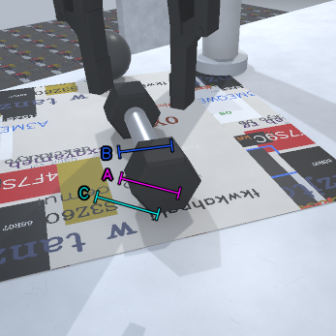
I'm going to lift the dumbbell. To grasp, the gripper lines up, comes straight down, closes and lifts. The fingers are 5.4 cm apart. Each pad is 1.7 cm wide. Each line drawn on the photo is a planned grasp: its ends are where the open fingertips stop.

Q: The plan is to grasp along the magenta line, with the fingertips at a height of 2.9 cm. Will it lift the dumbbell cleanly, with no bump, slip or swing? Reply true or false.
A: false
